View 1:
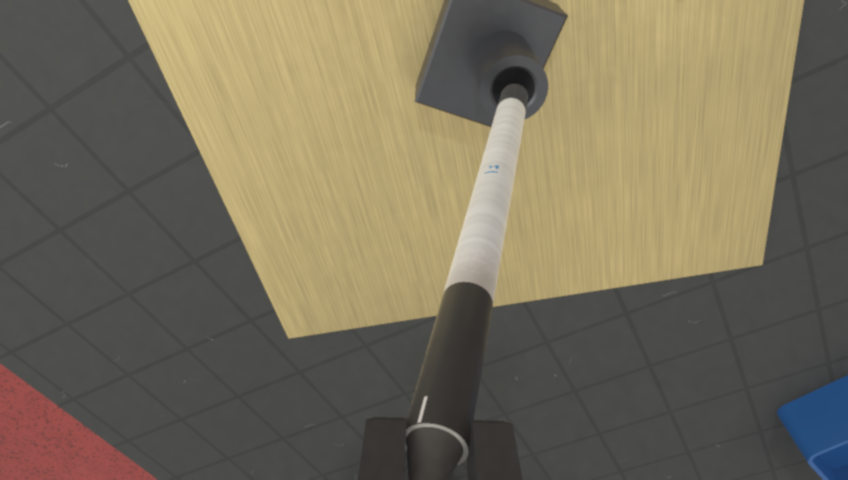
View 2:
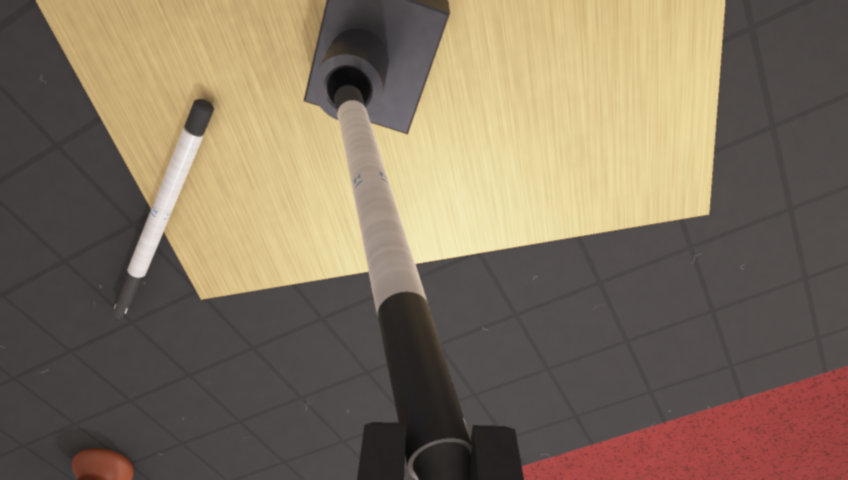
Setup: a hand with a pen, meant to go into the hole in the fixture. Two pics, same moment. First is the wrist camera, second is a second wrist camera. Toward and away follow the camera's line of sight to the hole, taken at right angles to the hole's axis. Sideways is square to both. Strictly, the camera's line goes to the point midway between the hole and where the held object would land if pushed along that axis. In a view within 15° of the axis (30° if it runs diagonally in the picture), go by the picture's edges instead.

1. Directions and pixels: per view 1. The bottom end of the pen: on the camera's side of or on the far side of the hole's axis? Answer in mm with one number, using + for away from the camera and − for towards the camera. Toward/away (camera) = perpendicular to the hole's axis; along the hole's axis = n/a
-0.6

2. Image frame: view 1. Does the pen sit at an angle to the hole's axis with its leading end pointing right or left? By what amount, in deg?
11° right

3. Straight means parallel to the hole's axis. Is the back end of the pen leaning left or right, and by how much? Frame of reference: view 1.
Left, 11°
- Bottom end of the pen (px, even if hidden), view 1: [514, 96]
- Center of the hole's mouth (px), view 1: [513, 90]
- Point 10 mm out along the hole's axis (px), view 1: [517, 100]
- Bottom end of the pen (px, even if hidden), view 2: [347, 97]
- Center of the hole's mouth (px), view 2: [348, 89]
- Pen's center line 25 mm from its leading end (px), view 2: [355, 127]
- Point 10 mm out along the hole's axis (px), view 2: [344, 100]
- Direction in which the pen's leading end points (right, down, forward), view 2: [-0.20, -0.54, 0.82]
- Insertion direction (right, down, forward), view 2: [0.01, -0.56, 0.83]
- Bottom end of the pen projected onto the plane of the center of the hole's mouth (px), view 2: [350, 90]
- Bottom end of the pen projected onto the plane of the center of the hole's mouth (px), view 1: [511, 89]
